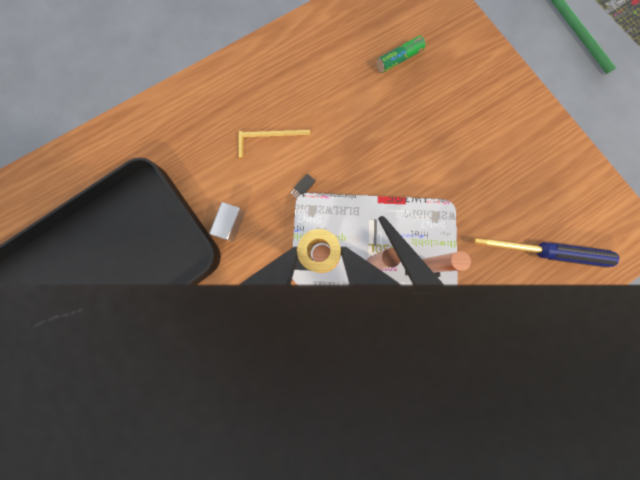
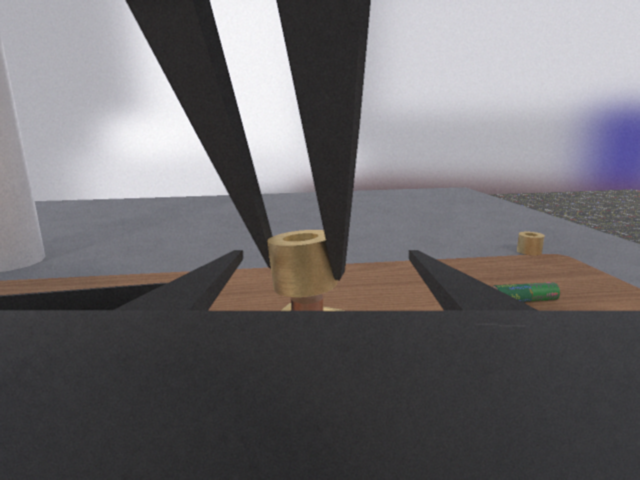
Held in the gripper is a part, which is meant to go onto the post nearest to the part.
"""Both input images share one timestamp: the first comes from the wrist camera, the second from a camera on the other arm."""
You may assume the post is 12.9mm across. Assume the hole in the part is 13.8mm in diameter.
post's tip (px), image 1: (322, 254)
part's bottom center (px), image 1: (321, 253)
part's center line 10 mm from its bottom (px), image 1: (320, 252)
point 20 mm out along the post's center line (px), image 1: (322, 251)
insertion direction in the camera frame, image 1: [0.00, 0.15, 0.99]
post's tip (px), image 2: (306, 297)
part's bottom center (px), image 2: (305, 285)
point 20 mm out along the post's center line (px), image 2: (305, 248)
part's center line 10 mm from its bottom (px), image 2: (303, 261)
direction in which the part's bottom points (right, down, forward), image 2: [0.09, 0.97, 0.23]
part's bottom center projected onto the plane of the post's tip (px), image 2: (305, 296)
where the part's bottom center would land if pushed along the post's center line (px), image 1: (321, 254)
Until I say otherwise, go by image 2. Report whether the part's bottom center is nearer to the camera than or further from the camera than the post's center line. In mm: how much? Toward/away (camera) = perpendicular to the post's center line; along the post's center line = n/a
further, 0.2 mm
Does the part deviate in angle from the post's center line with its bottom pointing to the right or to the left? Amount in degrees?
right, 4°
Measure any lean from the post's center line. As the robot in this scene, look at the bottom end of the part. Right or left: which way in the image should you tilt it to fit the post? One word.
left
